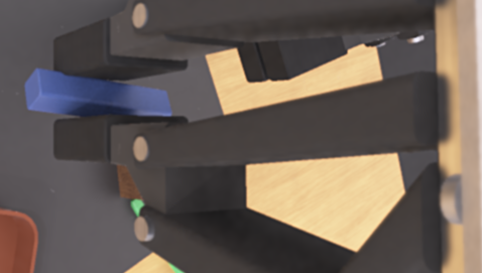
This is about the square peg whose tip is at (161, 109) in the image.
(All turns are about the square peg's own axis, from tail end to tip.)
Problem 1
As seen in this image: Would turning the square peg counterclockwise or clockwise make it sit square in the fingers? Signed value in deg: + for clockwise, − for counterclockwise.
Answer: 27
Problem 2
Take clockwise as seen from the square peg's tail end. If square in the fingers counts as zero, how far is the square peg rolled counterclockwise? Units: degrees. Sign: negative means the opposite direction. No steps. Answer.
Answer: 27
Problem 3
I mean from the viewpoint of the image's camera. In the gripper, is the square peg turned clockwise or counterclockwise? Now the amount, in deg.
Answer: Counterclockwise, 27°
